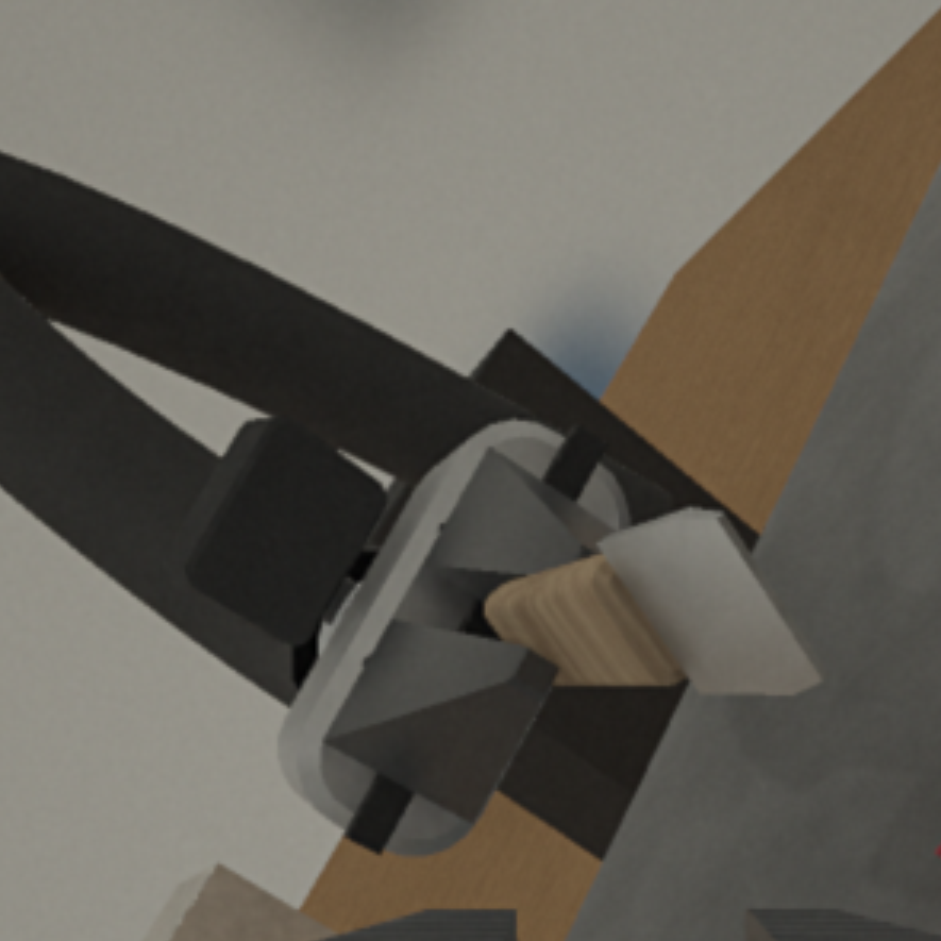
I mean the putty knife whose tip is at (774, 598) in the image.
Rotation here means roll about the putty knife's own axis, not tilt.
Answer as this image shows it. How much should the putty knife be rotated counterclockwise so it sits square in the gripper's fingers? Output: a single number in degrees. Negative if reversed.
+23
